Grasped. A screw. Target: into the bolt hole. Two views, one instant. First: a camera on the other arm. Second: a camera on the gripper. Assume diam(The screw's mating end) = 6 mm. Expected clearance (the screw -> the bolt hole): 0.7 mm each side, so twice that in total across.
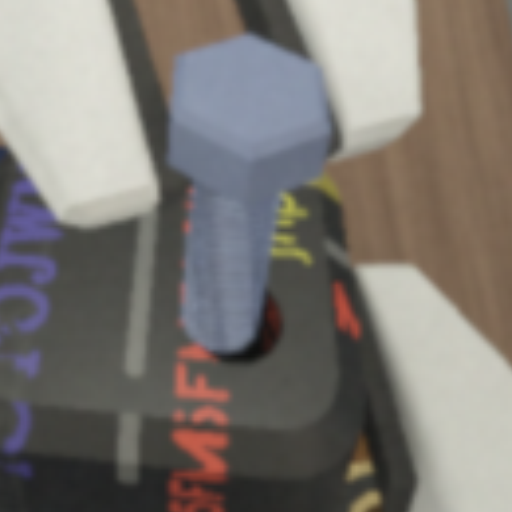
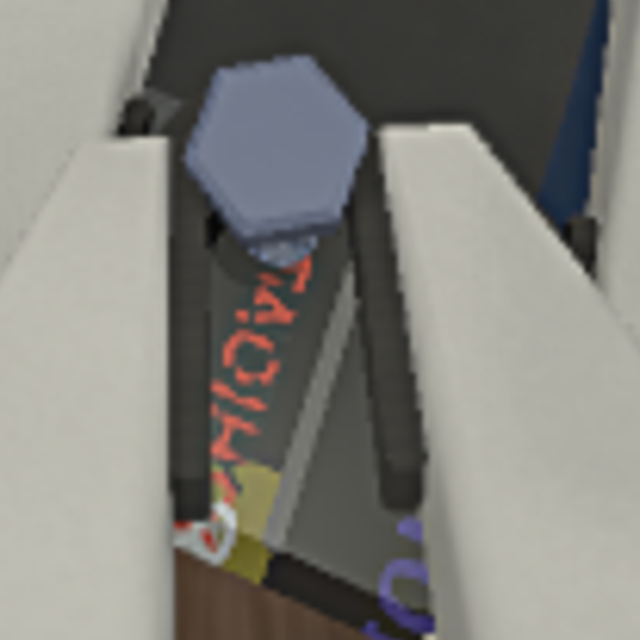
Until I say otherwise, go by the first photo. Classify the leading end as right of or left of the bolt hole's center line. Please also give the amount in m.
left, 0.0012 m
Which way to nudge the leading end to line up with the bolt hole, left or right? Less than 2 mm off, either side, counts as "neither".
neither
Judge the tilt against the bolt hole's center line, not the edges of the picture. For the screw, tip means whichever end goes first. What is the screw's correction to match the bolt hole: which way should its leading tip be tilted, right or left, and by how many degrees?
Right, 2 degrees
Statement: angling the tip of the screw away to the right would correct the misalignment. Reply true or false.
true
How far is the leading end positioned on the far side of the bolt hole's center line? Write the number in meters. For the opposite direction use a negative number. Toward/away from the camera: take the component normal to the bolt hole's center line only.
-0.0010
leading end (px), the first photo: [219, 317]
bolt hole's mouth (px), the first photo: [235, 318]
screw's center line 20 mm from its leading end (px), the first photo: [243, 136]
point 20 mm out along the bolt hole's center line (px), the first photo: [251, 144]
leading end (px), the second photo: [279, 223]
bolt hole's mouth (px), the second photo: [258, 232]
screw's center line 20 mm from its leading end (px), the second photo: [277, 158]
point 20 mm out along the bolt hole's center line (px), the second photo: [263, 169]
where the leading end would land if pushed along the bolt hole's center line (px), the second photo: [279, 227]
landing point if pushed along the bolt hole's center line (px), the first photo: [218, 327]
